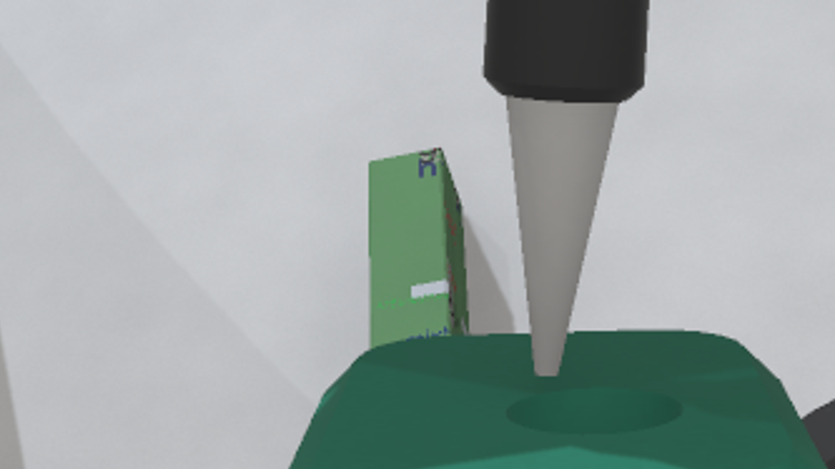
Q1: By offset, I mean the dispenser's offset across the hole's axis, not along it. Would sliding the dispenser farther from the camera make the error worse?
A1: Yes
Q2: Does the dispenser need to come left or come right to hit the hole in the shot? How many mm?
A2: Right, 2.9 mm
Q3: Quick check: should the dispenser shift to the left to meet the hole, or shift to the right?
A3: It should shift to the right.
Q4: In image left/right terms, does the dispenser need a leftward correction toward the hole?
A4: No
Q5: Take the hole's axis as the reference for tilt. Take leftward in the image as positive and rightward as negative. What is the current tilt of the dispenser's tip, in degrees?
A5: 5°
